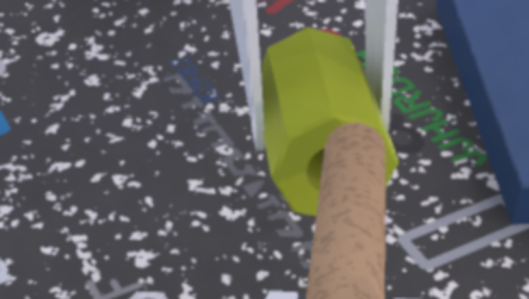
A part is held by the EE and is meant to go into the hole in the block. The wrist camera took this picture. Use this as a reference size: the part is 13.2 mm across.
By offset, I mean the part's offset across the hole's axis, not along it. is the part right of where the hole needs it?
yes
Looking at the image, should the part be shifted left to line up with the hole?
Yes
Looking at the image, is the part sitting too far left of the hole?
No
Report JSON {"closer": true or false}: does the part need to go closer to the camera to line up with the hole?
{"closer": false}
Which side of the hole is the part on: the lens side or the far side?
the lens side
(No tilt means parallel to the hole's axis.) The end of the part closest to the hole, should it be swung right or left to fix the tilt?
It should be swung left.
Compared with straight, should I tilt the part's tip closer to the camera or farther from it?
Closer to the camera.
